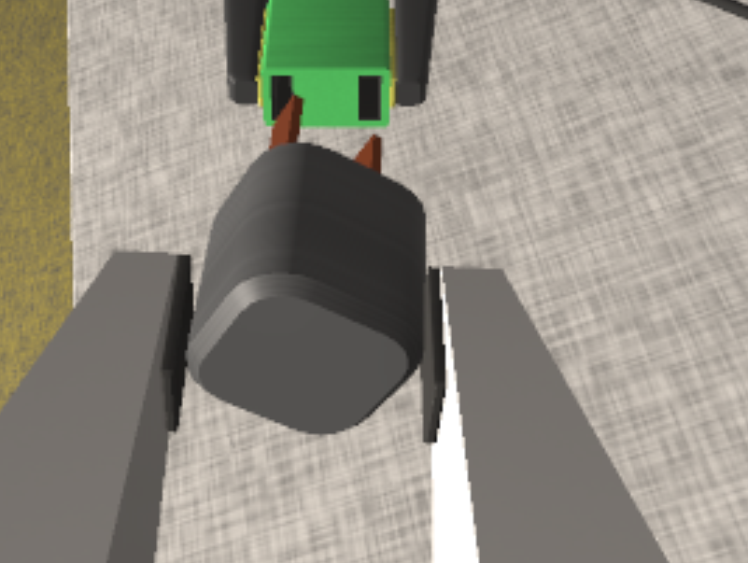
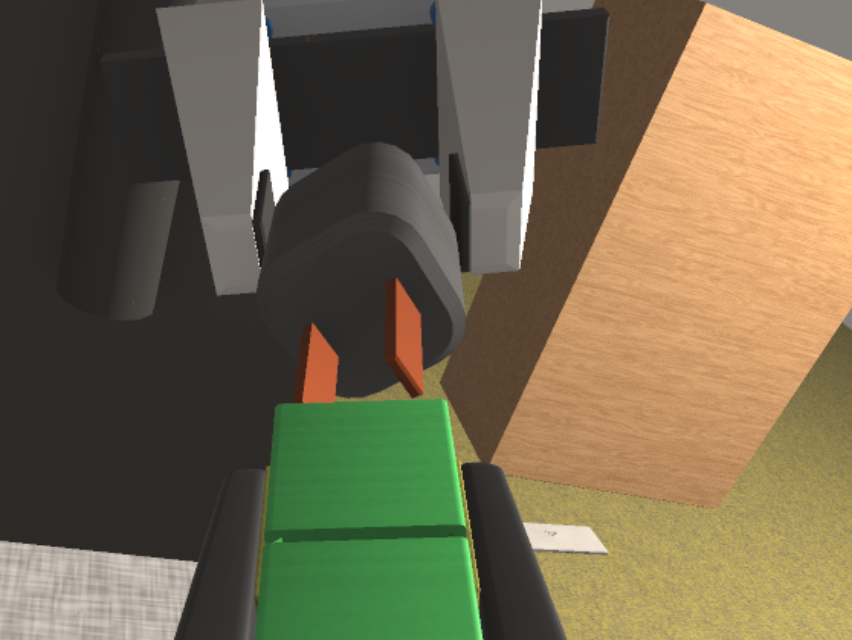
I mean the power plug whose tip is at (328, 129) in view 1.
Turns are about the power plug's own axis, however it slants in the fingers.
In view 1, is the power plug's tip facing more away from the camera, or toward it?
Away

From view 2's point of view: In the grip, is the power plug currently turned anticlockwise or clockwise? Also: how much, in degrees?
27.2° anticlockwise

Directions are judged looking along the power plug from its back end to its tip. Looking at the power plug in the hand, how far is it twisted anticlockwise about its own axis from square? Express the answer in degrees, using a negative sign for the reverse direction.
-27.2

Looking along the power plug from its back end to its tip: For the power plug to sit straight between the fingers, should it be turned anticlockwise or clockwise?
Anticlockwise

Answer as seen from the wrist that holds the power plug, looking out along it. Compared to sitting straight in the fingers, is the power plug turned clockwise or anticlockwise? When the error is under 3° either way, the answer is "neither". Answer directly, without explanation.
Clockwise
